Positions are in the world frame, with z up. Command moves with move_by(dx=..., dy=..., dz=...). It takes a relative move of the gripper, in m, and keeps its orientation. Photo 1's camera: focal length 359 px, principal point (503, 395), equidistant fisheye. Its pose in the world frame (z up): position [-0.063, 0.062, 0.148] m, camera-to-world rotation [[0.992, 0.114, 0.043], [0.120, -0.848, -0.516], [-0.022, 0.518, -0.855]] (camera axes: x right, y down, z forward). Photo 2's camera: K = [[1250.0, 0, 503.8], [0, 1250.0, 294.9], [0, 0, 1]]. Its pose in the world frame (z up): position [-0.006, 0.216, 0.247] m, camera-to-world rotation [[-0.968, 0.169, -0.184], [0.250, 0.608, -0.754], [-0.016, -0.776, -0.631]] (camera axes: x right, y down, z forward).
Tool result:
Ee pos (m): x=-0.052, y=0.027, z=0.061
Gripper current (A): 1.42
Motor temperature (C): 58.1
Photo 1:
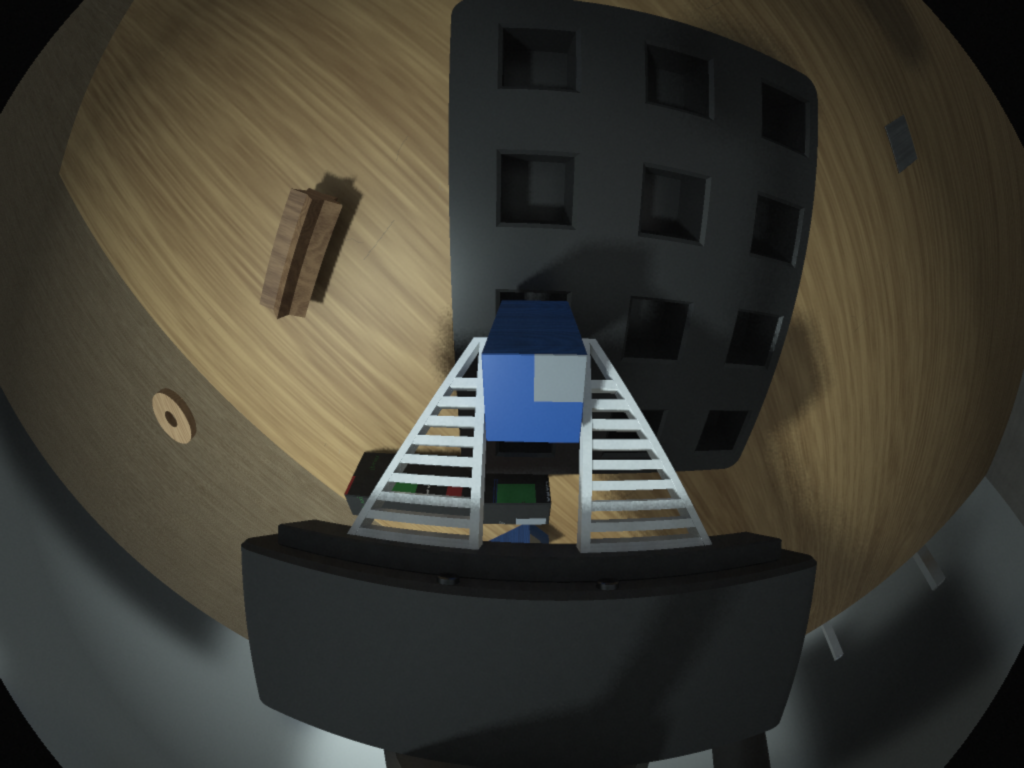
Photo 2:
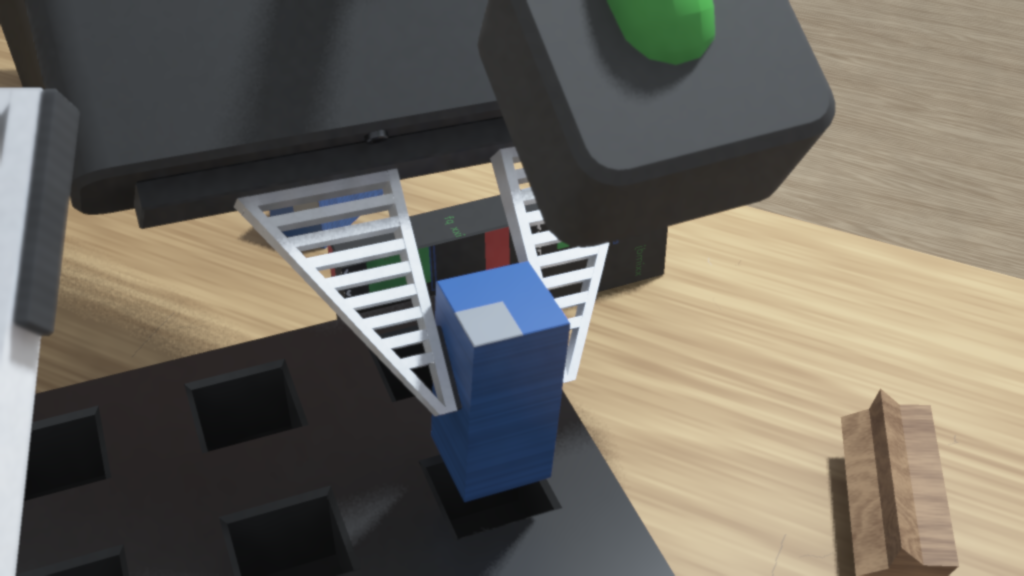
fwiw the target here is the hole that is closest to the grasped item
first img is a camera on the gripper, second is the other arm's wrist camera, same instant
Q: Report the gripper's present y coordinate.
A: 0.027
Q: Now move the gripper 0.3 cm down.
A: move_by(dx=0.000, dy=0.000, dz=-0.003)
